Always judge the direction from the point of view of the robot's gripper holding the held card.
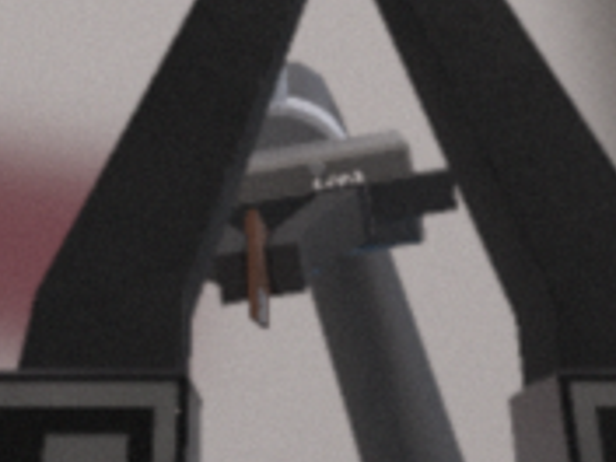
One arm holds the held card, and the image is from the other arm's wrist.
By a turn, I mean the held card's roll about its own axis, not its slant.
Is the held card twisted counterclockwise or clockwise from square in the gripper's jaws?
counterclockwise

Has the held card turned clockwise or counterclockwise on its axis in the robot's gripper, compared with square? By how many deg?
counterclockwise, 6 deg
